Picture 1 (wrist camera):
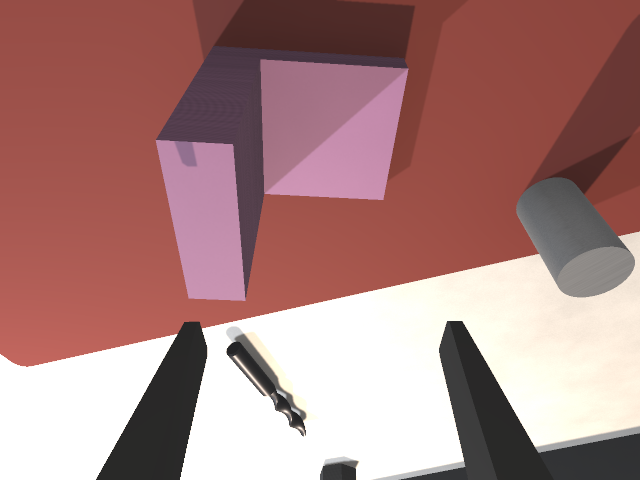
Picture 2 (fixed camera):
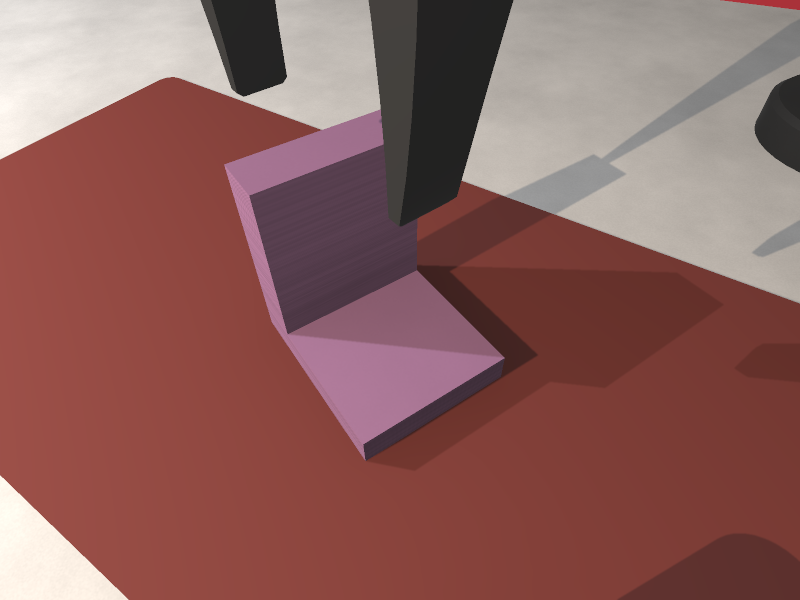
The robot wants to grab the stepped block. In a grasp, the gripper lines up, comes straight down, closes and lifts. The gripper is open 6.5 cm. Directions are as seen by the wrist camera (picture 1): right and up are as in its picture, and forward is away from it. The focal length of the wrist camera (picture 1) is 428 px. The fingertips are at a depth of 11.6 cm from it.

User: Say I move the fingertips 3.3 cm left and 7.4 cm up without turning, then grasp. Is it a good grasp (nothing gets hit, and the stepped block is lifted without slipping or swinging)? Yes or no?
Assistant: No
